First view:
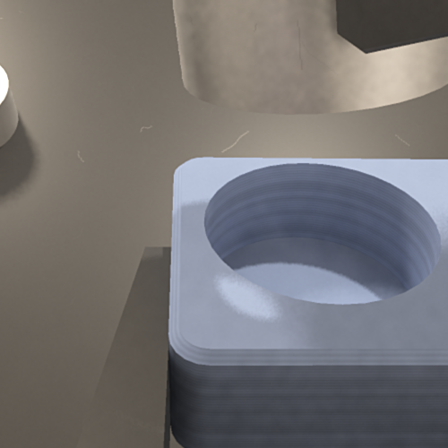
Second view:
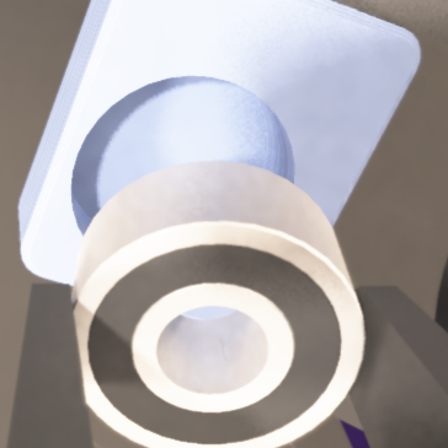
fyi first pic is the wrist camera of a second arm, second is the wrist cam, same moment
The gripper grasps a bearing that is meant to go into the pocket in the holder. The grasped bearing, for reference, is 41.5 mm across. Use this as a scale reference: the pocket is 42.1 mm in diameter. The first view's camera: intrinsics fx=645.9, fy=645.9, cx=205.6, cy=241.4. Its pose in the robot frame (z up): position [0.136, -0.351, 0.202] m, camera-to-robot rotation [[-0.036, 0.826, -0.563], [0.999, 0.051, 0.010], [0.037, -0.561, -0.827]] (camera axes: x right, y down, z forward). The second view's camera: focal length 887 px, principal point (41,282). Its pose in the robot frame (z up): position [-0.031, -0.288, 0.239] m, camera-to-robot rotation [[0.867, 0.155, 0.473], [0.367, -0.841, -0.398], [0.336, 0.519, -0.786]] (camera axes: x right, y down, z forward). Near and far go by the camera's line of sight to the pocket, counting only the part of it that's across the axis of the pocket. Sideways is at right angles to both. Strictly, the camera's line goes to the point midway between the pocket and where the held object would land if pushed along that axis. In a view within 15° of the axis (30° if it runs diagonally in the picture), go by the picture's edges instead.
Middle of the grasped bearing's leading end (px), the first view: (318,64)
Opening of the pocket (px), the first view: (320,223)
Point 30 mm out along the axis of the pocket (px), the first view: (346,64)
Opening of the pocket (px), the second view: (182,186)
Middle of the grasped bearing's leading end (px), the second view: (205,279)
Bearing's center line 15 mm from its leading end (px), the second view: (210,334)
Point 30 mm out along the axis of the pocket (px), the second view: (218,257)
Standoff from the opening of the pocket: 29.8 mm
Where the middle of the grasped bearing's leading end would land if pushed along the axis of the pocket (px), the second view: (172,206)
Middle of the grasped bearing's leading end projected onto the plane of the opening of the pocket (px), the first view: (296,222)

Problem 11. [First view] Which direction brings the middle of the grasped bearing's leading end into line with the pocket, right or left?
Right

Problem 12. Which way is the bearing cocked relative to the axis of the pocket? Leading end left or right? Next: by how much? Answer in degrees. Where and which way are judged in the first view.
Right, 9°

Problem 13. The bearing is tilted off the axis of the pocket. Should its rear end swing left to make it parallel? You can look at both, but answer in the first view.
No

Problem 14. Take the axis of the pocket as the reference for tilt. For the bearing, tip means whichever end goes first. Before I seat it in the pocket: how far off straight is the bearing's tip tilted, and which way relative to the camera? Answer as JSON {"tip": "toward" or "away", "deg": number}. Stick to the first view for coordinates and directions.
{"tip": "toward", "deg": 5}

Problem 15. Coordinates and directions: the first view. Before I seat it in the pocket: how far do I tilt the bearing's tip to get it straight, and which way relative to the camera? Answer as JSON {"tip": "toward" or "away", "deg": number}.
{"tip": "away", "deg": 5}
